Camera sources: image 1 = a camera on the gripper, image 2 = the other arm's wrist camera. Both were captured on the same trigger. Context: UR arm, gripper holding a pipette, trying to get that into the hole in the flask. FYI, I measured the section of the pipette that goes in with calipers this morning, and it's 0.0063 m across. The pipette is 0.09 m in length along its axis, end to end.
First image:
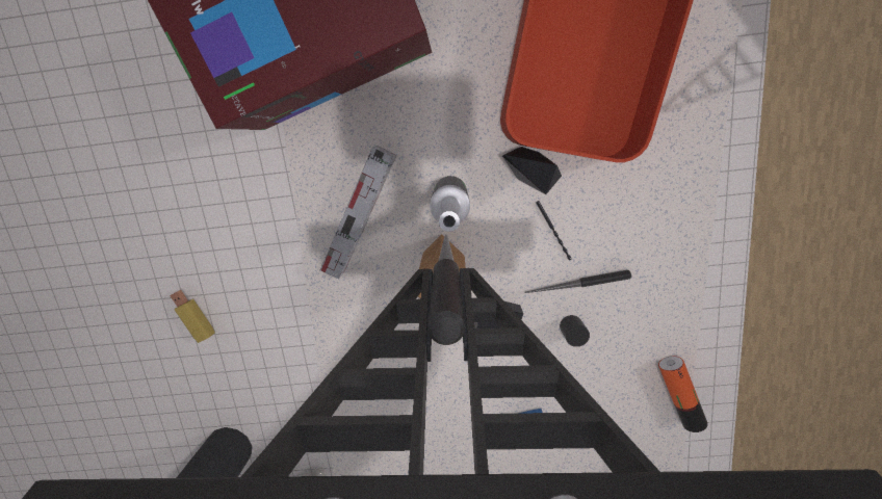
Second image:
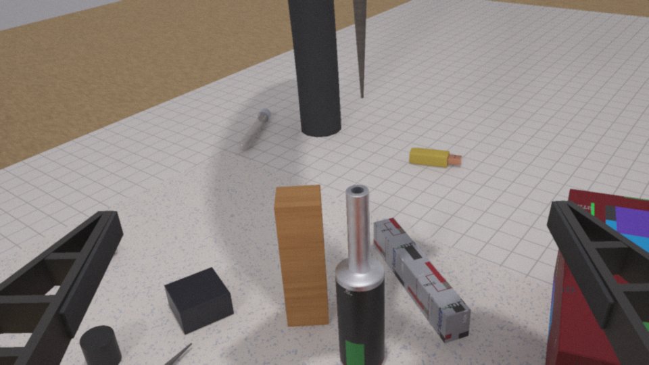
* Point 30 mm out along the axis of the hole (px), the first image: (448, 234)

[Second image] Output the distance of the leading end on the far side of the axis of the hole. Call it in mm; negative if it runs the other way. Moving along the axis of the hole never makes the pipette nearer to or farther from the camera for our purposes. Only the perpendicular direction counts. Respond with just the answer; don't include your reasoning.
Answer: -2
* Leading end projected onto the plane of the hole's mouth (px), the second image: (364, 192)
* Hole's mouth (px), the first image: (449, 221)
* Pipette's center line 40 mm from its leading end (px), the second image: (360, 9)
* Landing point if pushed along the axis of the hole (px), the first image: (447, 214)
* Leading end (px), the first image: (446, 236)
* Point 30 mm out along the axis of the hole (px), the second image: (355, 136)
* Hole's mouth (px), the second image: (357, 190)
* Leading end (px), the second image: (362, 97)
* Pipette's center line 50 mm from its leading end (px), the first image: (446, 272)
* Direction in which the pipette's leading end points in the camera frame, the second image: [0.06, 0.85, 0.52]
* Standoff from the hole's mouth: 51 mm

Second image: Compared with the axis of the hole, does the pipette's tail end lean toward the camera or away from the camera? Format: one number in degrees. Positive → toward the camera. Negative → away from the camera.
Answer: 1
